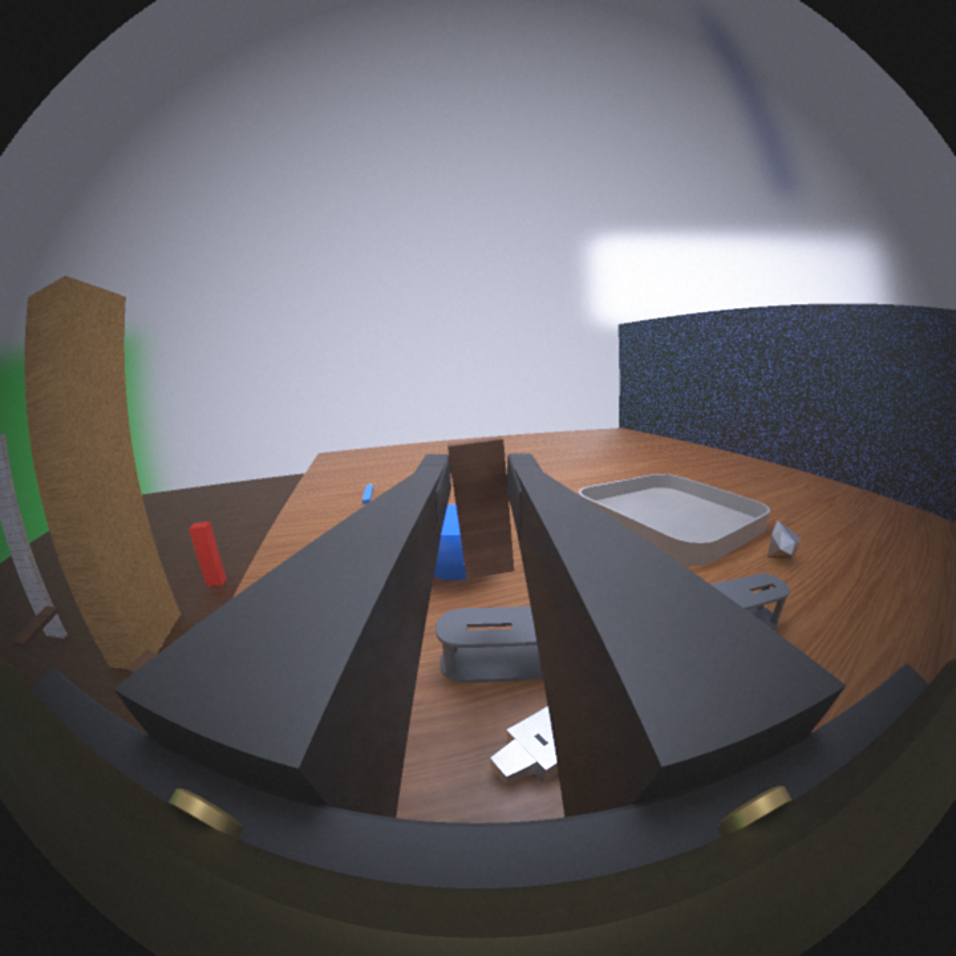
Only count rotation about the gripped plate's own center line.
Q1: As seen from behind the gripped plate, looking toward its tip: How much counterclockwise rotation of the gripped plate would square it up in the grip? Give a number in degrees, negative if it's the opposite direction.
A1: -7
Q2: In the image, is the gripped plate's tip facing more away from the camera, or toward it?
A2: Away
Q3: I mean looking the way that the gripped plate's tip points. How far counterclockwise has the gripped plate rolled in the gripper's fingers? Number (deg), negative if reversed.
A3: 7
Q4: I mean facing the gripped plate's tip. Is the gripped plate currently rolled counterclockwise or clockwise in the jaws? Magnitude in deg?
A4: 7 deg clockwise
